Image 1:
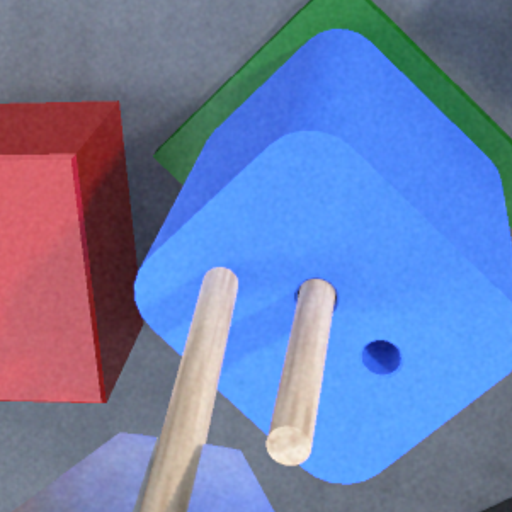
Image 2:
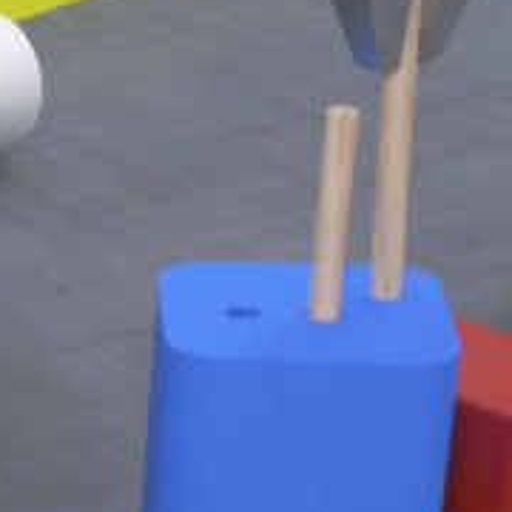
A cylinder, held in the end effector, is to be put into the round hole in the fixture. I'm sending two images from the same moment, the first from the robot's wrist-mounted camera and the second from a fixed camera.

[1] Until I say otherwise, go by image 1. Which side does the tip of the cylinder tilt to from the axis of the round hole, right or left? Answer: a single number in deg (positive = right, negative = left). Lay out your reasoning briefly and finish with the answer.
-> Tip at x=220, y=283
30 mm back along its center line: x=184, y=434
If it were straight, that would be at x=166, y=432
The difference has a component of 18.4 px right
At about 10.72 px/mm, that's 18.4 / 10.72 = 1.7 mm
Its rear end leans asin(1.7 / 30) = 3° that way, so its tip points left
Answer: -3
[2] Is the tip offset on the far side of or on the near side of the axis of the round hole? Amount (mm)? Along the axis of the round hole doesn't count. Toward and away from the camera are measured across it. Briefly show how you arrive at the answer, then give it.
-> Image 1: tip at x=220, y=283, round hole at x=381, y=359
Image 2: tip at x=385, y=293, round hole at x=243, y=311
Let g be the gap along the axis, d the offset away from image 1's camera, and s the offset to the right in image 1
s ≈ -20.3 mm
In image 1 it looks -6.8 mm out along the axis: 0.51 g + 0.85 d + 0.12 s = -6.8
In image 2 it looks 3.7 mm out along the axis: 0.92 g + 0.3 d - 0.25 s = 3.7
Solving: g = 0.2 mm, d = -5.3 mm
Answer: near side, 5.3 mm
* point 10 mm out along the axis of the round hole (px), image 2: x=249, y=243
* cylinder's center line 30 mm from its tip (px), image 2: x=398, y=88
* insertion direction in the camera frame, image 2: [0.02, 0.88, 0.47]
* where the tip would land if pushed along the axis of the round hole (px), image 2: x=385, y=295
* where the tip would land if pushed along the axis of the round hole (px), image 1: x=221, y=282
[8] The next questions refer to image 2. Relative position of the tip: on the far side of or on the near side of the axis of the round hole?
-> far side
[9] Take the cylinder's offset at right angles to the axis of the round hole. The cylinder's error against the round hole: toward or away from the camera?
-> Away
